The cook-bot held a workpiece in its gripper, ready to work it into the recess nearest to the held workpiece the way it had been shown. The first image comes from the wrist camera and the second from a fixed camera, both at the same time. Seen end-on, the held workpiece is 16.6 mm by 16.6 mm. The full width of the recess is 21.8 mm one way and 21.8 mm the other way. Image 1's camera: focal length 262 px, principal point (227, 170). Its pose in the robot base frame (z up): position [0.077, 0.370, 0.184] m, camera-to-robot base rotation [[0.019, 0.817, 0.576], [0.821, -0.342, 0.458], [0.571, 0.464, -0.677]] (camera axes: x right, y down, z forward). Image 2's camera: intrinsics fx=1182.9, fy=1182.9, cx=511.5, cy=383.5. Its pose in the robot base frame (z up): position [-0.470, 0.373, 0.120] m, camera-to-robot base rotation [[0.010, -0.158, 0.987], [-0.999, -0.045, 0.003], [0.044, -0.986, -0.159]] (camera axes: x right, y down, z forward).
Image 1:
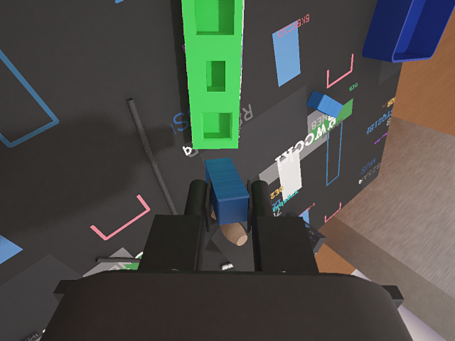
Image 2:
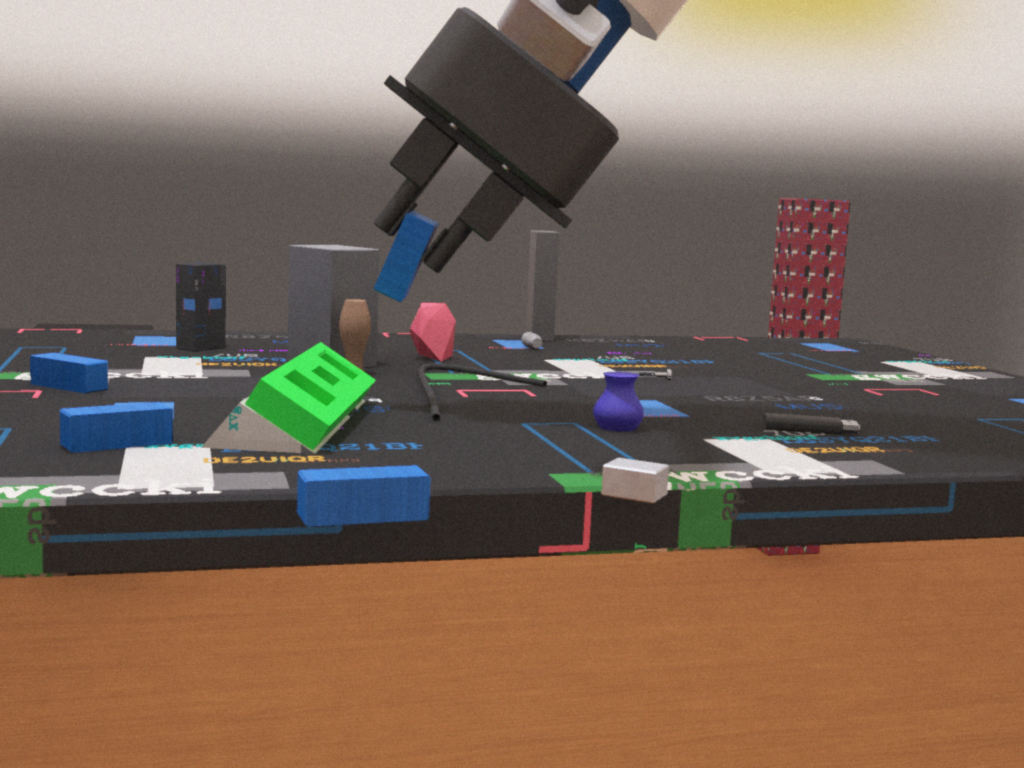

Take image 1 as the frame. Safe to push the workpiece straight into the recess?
Not yet. Tilt the workpiece's tail end 10 degrees to the left and 5 degrees away from the viewer, pivoting on its leading end. Move the workpiece 9.3 mm toward the viewer. Then push it straight in.
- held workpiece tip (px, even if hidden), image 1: (217, 169)
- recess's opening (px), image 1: (216, 126)
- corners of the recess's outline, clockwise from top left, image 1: (202, 113), (230, 113), (230, 139), (203, 139)
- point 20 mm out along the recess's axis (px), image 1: (217, 138)
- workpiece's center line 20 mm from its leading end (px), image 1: (223, 185)
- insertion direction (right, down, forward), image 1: [-0.04, -0.56, 0.83]
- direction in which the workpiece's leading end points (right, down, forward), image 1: [-0.21, -0.47, 0.85]
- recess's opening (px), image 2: (339, 364)
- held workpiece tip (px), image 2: (389, 294)
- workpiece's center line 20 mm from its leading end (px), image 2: (404, 261)
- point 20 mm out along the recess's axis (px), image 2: (360, 335)
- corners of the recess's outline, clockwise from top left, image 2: (319, 356), (327, 351), (359, 373), (353, 379)
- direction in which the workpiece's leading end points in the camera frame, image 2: [-0.42, 0.87, 0.25]
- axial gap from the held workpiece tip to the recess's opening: 46.3 mm
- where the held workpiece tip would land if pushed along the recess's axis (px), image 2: (343, 362)
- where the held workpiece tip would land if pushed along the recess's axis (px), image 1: (216, 137)
